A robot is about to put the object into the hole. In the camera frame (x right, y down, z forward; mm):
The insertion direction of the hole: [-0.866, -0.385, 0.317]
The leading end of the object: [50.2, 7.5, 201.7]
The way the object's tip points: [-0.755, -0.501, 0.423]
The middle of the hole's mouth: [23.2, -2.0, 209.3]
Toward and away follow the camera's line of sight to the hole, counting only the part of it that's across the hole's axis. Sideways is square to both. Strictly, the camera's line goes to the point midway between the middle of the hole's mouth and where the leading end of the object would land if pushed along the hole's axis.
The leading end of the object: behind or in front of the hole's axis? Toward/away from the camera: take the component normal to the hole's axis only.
behind
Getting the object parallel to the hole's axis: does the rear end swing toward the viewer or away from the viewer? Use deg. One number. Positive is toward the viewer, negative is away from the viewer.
-7
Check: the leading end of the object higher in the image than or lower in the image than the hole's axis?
higher
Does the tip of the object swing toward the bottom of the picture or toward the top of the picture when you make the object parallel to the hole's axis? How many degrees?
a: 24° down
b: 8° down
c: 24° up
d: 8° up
b
